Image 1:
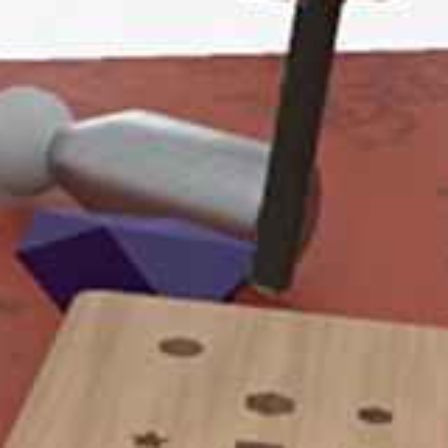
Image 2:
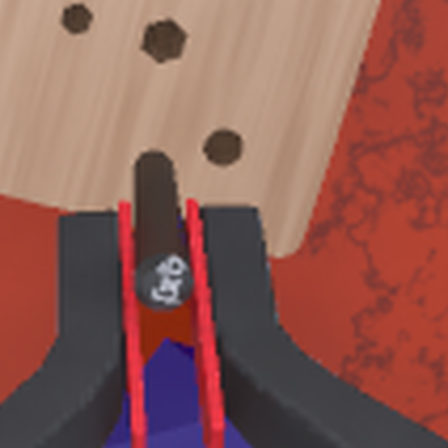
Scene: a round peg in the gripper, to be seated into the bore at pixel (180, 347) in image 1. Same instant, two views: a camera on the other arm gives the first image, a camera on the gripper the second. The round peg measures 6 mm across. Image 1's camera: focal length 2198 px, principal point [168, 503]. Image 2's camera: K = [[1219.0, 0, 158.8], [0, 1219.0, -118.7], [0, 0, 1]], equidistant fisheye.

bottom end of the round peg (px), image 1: [269, 287]
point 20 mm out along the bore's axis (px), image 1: [189, 209]
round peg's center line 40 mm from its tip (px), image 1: [317, 15]
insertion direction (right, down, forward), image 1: [-0.06, 0.88, 0.48]
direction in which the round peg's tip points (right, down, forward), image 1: [-0.12, 0.78, 0.62]
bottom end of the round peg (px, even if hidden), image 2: [153, 168]
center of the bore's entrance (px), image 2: [223, 147]
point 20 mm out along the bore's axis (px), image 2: [239, 195]
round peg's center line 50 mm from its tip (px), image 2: [160, 253]
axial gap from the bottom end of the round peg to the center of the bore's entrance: 9.0 mm
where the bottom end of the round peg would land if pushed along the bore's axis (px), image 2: [150, 147]
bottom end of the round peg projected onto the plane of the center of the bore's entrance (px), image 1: [264, 348]
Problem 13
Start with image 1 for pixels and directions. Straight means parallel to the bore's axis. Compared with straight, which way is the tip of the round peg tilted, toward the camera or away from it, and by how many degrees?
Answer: Away from the camera, 10°
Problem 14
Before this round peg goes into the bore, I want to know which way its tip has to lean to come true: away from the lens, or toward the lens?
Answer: Toward the lens
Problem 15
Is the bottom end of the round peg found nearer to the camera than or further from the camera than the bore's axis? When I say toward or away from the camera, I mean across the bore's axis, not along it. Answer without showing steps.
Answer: further
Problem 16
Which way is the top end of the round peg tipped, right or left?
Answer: It's tipped right.
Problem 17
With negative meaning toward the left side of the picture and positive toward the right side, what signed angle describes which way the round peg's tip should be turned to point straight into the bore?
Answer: +4°
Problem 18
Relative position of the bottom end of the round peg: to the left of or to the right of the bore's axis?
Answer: right
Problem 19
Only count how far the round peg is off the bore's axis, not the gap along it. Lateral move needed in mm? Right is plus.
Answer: -11.3 mm
